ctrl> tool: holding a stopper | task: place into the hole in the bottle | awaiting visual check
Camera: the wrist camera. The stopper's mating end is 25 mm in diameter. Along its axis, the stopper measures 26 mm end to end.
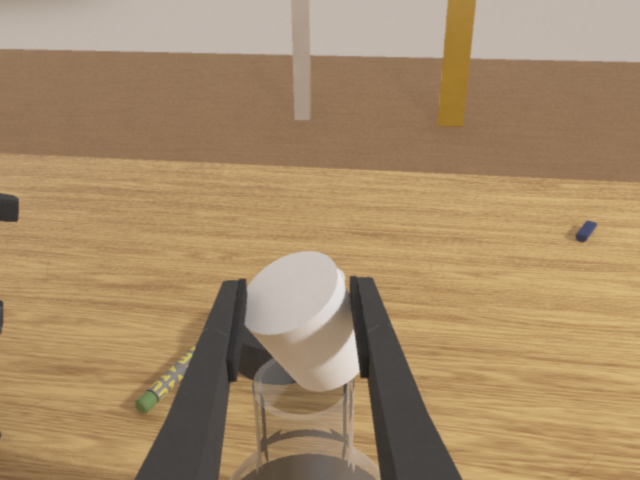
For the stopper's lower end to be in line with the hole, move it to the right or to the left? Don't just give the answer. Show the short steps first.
Leading end at x=330, y=353, hole at x=303, y=383
Gap along the axis ≈ 17.9 mm
Pushed straight in, it lands at x=330, y=404
Its miss has a component of 26.4 px to the right
Scale that way ≈ 3.45 px/mm
Offset = 26.4 / 3.45 = 7.7 mm
Final answer: left
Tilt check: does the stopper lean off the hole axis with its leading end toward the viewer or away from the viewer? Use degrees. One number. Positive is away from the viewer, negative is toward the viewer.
12
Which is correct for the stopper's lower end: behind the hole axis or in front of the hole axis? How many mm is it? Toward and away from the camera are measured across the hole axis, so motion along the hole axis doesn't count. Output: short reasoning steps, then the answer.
Leading end at x=330, y=353, hole at x=303, y=383
Gap along the axis ≈ 17.9 mm
Pushed straight in, it lands at x=330, y=404
Its miss has a component of 21.6 px toward the viewer
Scale that way ≈ 2.38 px/mm
Offset = 21.6 / 2.38 = 9.1 mm
Final answer: in front, 9.1 mm
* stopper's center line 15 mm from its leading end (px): x=307, y=319
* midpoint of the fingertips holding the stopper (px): x=298, y=287
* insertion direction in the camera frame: [0.01, 0.88, 0.47]
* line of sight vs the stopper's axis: 44°
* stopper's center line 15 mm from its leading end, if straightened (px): x=329, y=307
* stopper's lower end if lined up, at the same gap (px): x=301, y=334
